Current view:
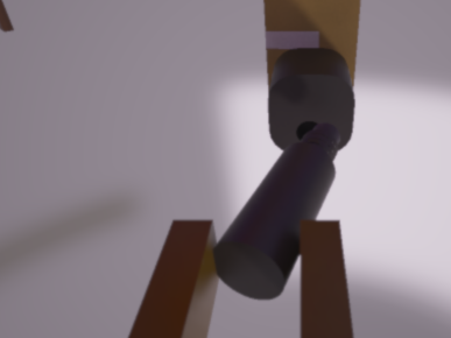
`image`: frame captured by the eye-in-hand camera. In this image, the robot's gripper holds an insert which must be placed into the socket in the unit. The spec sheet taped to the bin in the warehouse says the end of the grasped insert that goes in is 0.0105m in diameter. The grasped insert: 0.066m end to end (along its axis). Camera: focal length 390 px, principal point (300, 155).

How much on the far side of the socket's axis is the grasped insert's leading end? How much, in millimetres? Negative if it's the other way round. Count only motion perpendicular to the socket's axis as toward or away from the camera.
-5.8
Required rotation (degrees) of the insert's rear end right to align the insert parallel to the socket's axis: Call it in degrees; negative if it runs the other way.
18
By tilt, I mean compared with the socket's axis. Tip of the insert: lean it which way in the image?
Left
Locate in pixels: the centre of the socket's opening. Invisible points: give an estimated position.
(309, 132)
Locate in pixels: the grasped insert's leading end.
(326, 134)
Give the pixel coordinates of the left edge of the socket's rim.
(296, 133)
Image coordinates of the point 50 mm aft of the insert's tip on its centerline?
(273, 225)
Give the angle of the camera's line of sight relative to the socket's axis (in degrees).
30°
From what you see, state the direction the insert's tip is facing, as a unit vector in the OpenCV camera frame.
[0.33, -0.52, 0.79]
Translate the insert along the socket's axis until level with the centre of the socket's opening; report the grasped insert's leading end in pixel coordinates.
(325, 119)
